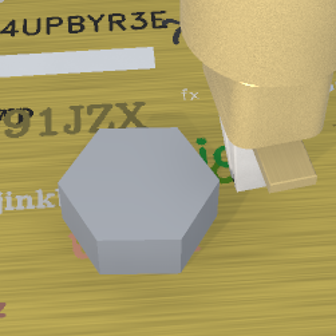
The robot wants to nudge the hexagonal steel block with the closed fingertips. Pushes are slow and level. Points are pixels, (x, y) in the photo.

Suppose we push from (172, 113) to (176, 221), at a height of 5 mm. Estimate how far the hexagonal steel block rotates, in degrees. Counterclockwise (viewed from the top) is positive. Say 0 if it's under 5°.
-32

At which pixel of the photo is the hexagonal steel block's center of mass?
(139, 199)

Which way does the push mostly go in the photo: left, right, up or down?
down
